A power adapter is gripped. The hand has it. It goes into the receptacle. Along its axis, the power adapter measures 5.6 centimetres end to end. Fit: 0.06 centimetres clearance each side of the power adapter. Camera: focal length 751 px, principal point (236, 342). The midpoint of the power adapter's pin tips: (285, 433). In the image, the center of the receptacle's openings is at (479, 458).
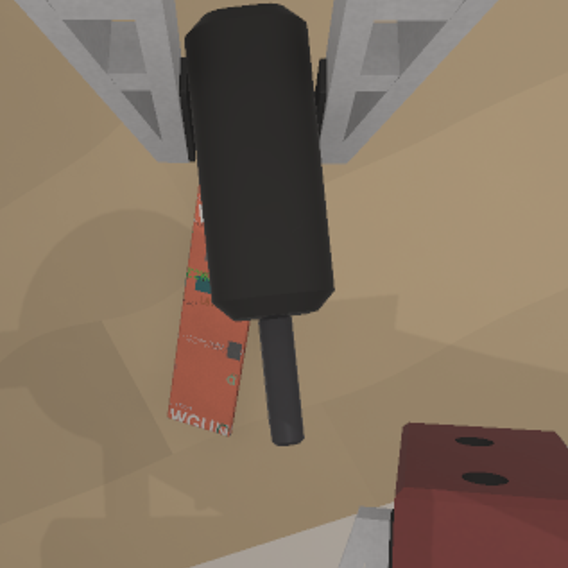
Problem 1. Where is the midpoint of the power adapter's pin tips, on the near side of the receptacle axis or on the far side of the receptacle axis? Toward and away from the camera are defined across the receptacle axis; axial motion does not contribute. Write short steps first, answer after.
Tip at (285, 433), receptacle at (479, 458)
Gap along the axis ≈ 1.4 mm
Pushed straight in, it lands at (285, 443)
Its miss has a component of 3.5 px to the far side
Scale that way ≈ 1.81 px/mm
Offset = 3.5 / 1.81 = 1.9 mm
Final answer: Far side

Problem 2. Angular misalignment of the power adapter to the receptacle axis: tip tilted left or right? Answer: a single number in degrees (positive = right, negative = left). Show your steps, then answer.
Tip at (285, 433)
50 mm back along its center line: (249, 90)
If it were straight, that would be at (292, 77)
The difference has a component of 46.9 px left
At about 7.03 px/mm, that's 46.9 / 7.03 = 6.7 mm
Its tail end leans asin(6.7 / 50) = 8° that way, so its tip points right
Final answer: 8

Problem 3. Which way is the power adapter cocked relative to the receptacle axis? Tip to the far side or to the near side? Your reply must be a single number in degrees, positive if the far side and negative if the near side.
-5

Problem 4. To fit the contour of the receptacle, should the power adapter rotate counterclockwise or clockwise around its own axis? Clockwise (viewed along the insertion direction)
Clockwise

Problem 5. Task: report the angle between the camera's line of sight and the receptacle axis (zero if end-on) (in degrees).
75°

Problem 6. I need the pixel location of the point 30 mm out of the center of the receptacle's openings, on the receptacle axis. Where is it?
(490, 236)

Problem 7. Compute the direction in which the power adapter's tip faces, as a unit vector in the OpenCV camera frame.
[0.10, 0.99, 0.01]

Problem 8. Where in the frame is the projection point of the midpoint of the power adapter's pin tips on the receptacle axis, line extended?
(479, 448)

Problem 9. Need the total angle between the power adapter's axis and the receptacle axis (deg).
9°
